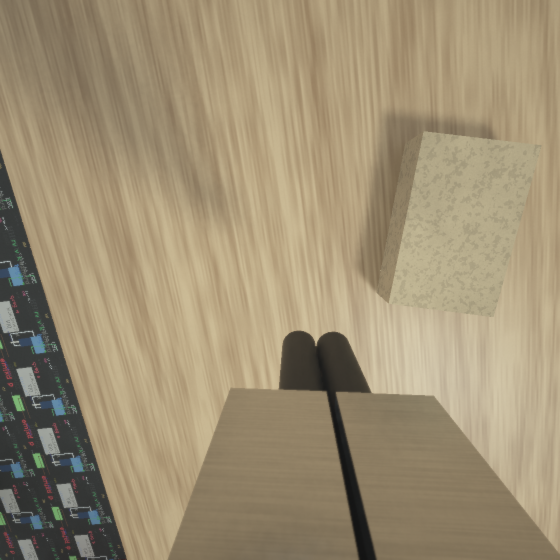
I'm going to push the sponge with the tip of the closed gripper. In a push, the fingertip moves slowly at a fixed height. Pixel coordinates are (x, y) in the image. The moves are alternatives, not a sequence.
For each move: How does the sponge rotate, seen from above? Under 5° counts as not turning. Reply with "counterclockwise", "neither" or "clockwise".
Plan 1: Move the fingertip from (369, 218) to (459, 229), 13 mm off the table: neither
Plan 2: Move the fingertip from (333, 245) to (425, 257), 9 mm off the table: counterclockwise
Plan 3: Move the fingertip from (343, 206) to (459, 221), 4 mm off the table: clockwise
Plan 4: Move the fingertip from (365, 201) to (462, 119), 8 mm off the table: clockwise
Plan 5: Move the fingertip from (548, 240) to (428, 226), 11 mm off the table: neither
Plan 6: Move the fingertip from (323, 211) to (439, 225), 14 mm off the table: neither
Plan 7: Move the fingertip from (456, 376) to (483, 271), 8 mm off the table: counterclockwise
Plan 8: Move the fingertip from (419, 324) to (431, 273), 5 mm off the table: neither
